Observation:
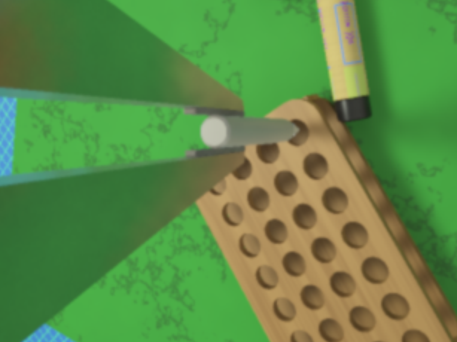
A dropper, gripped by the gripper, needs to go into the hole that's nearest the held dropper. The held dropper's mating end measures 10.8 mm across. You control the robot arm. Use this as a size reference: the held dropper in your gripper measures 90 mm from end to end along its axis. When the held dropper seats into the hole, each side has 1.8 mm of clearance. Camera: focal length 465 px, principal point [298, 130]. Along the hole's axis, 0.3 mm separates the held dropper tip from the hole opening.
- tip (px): [297, 129]
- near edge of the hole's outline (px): [308, 128]
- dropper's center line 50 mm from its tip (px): [260, 130]
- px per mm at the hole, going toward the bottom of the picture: 1.9
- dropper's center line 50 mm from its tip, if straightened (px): [248, 145]
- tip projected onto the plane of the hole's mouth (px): [297, 129]
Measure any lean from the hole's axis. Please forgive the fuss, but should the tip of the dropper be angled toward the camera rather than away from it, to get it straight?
Yes
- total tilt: 10 deg
